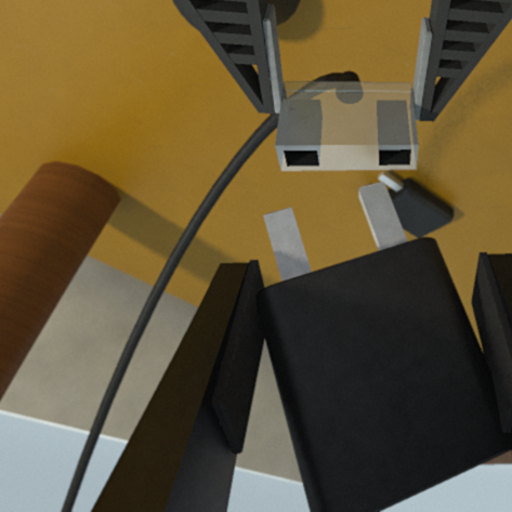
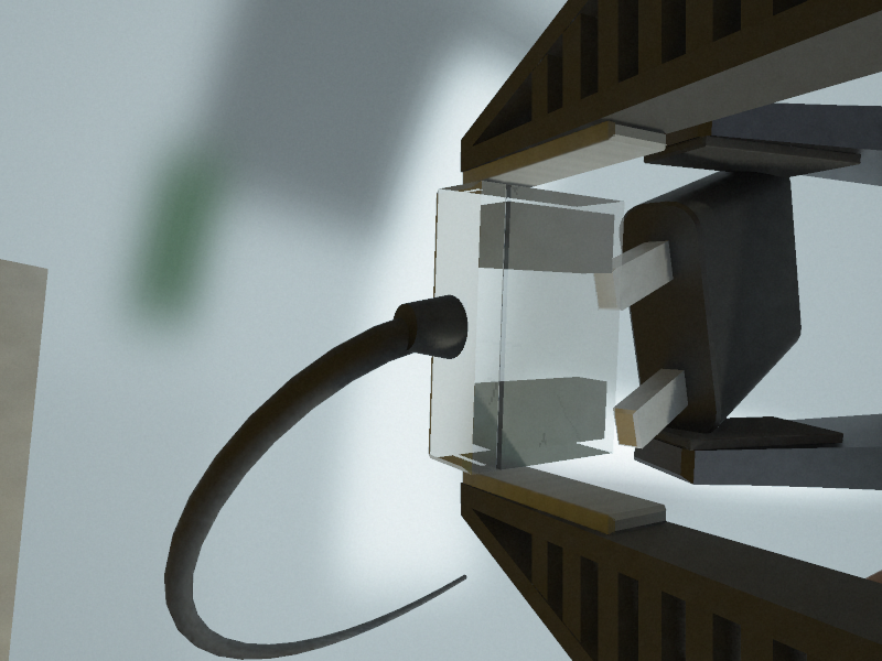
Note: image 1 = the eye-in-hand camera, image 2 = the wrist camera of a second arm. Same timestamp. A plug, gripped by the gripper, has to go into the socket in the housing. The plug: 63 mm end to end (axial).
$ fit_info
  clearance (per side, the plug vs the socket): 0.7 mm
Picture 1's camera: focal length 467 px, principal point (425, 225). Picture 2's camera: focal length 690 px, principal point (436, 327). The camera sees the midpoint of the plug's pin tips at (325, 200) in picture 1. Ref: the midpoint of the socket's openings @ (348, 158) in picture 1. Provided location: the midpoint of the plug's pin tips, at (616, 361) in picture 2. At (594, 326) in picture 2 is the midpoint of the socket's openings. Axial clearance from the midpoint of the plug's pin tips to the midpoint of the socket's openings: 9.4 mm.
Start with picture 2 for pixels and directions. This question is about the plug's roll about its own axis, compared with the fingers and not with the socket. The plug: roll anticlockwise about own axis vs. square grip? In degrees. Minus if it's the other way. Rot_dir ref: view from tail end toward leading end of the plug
-2.0

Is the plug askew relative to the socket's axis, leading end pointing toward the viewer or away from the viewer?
toward

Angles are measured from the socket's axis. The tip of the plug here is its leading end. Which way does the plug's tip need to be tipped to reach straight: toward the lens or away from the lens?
Away from the lens, by 11.3°.

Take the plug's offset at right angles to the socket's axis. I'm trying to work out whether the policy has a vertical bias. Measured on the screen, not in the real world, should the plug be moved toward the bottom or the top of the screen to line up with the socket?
Top

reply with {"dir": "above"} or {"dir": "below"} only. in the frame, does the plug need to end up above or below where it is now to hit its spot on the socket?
{"dir": "above"}

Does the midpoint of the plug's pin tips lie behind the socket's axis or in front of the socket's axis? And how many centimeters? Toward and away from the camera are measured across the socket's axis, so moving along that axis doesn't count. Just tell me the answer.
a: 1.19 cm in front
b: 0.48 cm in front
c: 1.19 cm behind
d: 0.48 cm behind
d

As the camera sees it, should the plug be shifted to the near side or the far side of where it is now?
the near side

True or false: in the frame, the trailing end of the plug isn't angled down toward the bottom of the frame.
True

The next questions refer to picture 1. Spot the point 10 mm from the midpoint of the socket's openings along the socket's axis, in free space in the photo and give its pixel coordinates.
(348, 190)

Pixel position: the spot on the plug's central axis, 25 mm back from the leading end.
(359, 299)

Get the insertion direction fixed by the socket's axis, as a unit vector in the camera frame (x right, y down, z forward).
[-0.09, -0.81, 0.58]

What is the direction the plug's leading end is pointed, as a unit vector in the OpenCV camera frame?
[-0.36, -0.87, 0.33]

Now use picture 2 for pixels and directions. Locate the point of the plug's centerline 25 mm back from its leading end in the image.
(685, 311)

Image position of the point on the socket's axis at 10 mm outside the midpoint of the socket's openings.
(643, 326)

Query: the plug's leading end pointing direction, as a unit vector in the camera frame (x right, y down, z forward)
[-0.66, 0.31, -0.68]

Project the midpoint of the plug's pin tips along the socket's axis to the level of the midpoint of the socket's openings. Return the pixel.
(570, 363)

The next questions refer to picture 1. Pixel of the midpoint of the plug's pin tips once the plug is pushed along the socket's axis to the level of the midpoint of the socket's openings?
(327, 170)

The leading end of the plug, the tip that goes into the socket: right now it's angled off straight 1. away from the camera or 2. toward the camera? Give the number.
2

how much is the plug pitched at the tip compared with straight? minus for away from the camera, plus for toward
+11.5°

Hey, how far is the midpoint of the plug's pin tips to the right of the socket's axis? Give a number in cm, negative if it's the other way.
-0.51

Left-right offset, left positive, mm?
5.1 mm
